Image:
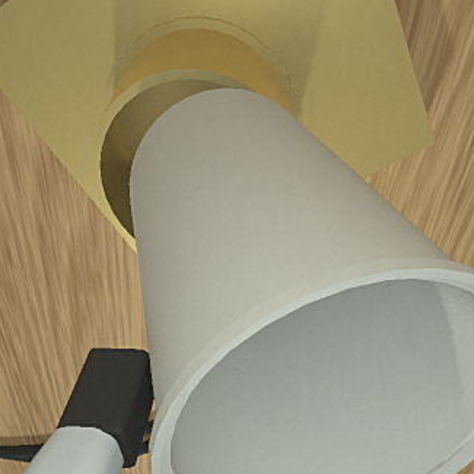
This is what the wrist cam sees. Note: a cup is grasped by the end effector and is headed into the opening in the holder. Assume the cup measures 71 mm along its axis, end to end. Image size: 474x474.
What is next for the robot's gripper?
Tilt the cup's rear end 14° left and 3° farther from the camera, pivoting on its tip. Move the cup 6.0 mm left and 1.9 mm farther from the camera. Then guide it straight in.
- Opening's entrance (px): (198, 184)
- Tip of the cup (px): (225, 191)
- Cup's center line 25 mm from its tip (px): (256, 251)
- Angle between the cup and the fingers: 20°
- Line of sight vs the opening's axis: 26°
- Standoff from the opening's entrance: 5.2 mm
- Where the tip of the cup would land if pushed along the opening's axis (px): (226, 180)
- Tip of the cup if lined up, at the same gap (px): (197, 195)
